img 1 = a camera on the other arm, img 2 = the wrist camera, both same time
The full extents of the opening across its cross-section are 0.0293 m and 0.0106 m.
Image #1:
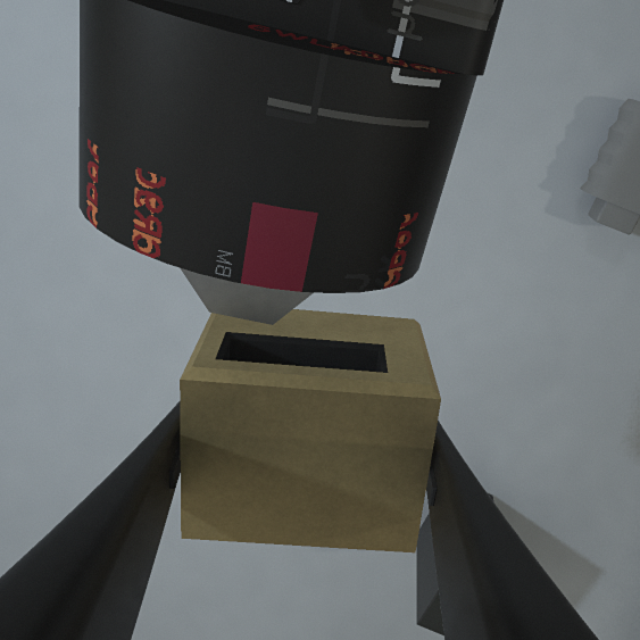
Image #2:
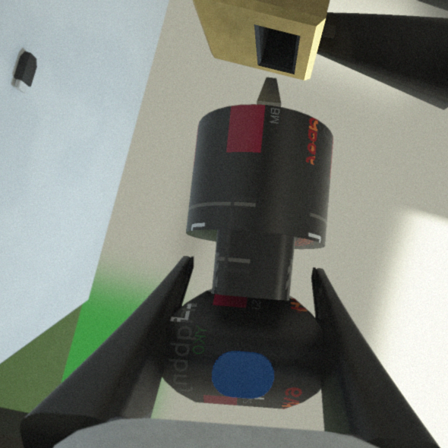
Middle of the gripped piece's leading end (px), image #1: [242, 314]
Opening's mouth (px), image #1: [303, 351]
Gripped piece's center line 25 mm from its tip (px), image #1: [262, 186]
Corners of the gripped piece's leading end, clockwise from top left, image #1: [212, 303], [275, 316], [272, 325], [209, 312]
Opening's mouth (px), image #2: [276, 52]
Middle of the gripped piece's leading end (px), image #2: [270, 85]
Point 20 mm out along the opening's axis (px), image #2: [260, 117]
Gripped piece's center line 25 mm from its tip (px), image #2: [263, 160]
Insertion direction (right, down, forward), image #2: [0.24, -0.97, -0.01]
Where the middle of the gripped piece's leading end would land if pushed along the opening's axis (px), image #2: [275, 65]
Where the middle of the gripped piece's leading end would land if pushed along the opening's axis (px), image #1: [241, 346]
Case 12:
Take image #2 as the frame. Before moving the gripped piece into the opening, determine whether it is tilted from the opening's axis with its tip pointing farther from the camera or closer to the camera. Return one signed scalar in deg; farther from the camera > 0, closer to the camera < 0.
+8
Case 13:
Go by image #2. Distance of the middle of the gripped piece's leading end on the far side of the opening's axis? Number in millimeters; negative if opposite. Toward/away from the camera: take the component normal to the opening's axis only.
+11.8
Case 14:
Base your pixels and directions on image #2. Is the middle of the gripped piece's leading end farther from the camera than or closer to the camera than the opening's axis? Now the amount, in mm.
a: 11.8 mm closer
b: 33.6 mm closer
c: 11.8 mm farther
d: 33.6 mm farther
c
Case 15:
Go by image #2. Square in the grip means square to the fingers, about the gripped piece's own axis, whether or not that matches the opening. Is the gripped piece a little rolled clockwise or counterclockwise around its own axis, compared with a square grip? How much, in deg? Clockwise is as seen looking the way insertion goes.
0°
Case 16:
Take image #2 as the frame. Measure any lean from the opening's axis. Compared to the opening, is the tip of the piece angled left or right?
Left.
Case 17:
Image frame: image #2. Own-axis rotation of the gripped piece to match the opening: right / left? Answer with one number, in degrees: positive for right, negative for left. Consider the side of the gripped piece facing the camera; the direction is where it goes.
-1
